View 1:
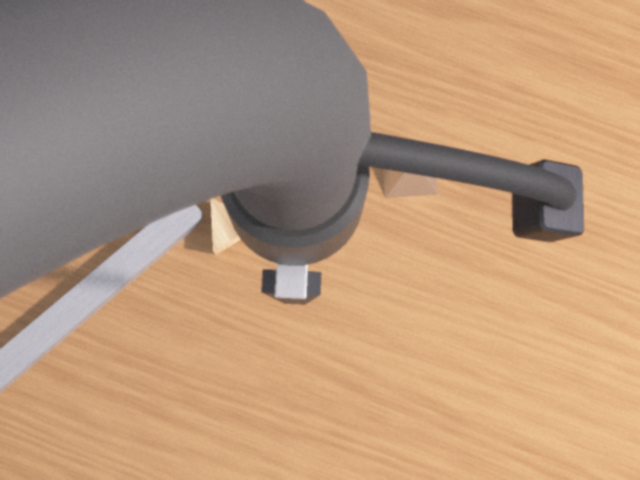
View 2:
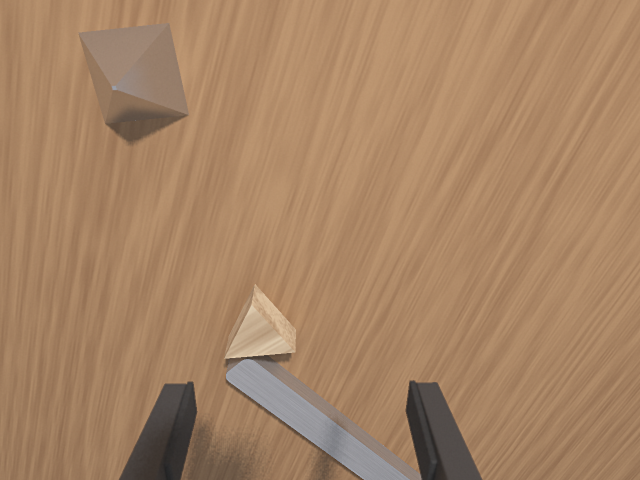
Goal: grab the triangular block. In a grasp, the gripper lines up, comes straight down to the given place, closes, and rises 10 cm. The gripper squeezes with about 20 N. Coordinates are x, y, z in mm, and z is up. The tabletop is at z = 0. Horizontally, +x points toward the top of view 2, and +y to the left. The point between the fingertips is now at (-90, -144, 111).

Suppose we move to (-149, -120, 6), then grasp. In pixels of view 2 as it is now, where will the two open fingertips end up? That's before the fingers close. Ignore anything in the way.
(199, 334) and (319, 334)

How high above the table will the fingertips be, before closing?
6 mm

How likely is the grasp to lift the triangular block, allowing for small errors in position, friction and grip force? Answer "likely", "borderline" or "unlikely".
likely

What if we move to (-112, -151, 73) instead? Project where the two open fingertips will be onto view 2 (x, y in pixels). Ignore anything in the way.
(237, 365) and (401, 364)

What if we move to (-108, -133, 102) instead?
(172, 416) and (365, 415)

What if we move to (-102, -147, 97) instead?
(215, 390) and (404, 389)

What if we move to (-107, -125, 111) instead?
(140, 435) and (344, 433)
